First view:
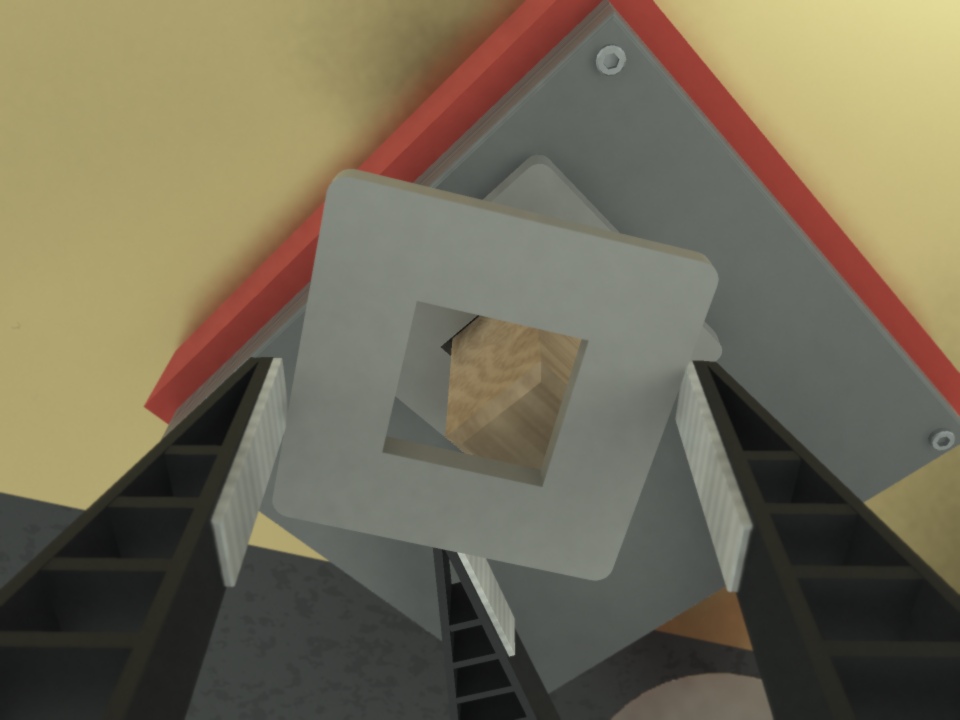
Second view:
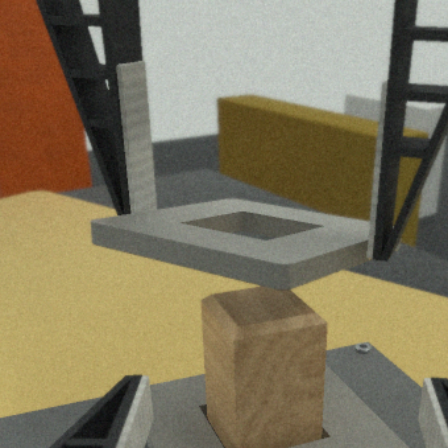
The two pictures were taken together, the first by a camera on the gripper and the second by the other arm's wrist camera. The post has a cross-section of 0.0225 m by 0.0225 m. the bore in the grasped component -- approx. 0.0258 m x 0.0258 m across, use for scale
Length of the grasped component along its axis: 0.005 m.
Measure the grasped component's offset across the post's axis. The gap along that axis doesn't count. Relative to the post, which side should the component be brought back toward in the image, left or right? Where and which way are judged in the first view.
Right

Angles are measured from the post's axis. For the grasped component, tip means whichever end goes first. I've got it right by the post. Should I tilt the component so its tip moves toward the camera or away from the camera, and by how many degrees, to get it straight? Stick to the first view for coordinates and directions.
Tip toward the camera, 8°

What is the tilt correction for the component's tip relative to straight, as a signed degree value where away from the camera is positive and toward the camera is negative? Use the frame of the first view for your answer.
-8°

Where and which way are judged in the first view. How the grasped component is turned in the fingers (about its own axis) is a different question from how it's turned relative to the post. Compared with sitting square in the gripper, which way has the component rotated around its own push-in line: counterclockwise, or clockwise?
It has rotated clockwise, by 13 degrees.

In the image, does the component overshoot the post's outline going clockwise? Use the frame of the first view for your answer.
No.

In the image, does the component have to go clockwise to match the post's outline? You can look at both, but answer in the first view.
Yes.

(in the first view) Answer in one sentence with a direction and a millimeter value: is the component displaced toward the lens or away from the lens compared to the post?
It is displaced 17.5 mm toward the lens.
